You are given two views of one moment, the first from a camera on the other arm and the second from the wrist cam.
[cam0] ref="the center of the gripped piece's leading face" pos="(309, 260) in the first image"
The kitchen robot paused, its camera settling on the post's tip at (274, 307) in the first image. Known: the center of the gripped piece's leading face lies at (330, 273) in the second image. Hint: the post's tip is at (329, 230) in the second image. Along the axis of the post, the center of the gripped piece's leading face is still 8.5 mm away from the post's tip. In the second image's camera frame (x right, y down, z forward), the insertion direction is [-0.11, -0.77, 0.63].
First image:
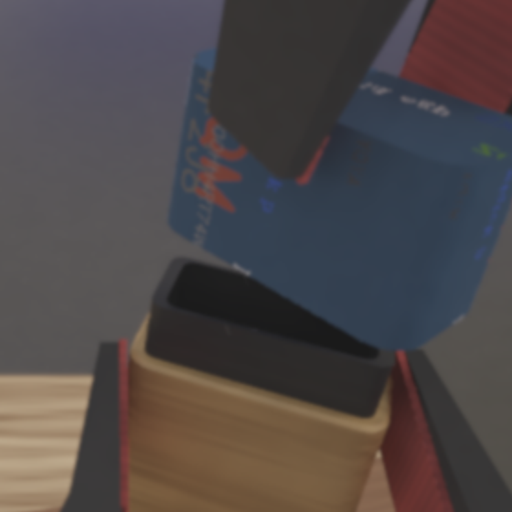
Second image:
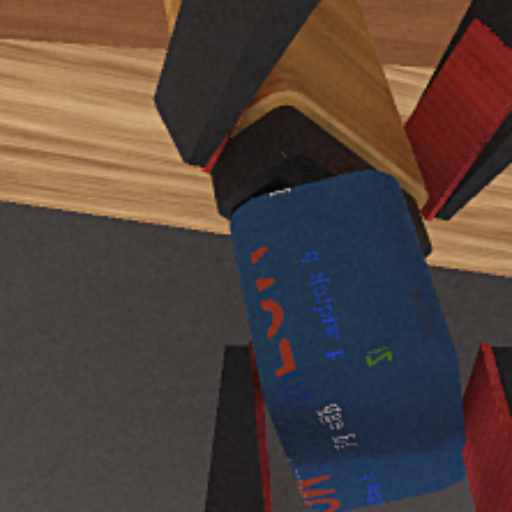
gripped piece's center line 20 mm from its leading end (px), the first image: (347, 119)
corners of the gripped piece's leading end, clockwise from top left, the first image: (151, 220), (244, 184), (483, 304), (398, 364)
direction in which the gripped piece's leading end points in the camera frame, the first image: [-0.08, 0.85, 0.52]
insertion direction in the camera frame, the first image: [-0.08, 0.85, 0.52]
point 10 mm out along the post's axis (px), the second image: (346, 290)
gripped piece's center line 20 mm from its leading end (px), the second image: (366, 410)
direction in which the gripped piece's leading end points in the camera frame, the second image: [-0.11, -0.77, 0.63]
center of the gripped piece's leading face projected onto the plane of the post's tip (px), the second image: (316, 222)
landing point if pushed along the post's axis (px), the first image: (295, 312)
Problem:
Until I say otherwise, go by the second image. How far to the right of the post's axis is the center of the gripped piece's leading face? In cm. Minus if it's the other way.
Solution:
-0.1
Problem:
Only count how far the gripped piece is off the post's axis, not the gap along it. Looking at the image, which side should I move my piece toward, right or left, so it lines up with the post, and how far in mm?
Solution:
Right, 1 mm
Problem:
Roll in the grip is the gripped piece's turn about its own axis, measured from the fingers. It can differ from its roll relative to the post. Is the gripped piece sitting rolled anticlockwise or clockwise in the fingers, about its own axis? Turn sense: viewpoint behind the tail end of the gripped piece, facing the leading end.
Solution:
anticlockwise
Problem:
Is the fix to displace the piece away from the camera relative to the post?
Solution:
Yes
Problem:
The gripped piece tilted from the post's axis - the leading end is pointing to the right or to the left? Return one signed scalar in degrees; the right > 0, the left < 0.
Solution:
0
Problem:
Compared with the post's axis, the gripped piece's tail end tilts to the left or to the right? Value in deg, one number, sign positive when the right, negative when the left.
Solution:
0
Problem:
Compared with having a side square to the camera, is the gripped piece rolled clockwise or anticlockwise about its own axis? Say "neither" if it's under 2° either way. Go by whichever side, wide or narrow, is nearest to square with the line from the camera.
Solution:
neither
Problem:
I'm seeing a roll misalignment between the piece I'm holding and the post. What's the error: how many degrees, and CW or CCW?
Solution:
28° CW
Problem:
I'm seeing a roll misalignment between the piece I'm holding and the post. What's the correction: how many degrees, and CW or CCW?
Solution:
28° CCW
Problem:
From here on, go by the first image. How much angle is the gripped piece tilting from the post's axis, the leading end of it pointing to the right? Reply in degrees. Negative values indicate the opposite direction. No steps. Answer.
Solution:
0
